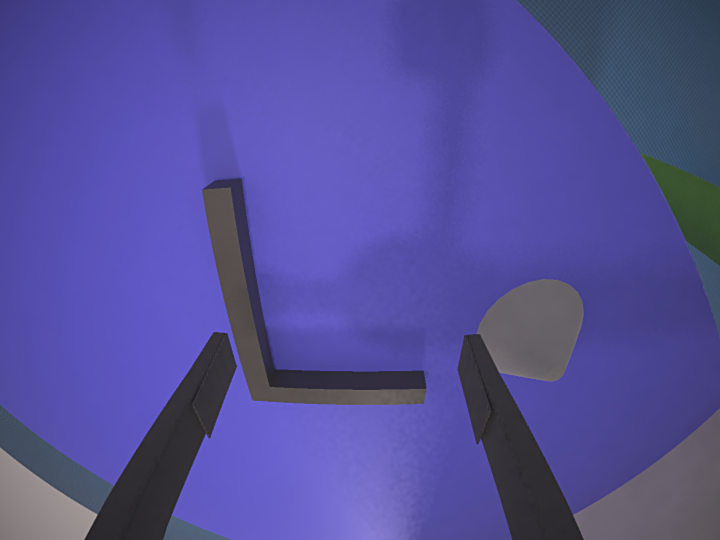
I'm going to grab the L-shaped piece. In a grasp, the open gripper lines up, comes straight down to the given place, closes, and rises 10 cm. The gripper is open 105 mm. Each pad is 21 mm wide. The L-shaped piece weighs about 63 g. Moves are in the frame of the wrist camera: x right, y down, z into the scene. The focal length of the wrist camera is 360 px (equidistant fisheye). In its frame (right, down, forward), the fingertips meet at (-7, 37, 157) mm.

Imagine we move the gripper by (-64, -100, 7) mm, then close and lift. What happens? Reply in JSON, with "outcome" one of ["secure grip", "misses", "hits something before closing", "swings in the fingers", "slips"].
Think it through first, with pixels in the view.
Open fingertips: (136, 157) and (322, 139)
Their height above the table: 5 mm
Way in: clear.
Between the pads: nothing. They close 8 mm to the side of it.
Answer: {"outcome": "misses"}

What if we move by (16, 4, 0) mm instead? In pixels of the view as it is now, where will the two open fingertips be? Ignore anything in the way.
(265, 360) and (492, 359)

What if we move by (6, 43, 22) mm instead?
(262, 417) and (456, 418)

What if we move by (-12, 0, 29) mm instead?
(229, 338) and (423, 341)

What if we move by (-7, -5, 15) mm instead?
(229, 333) and (439, 336)
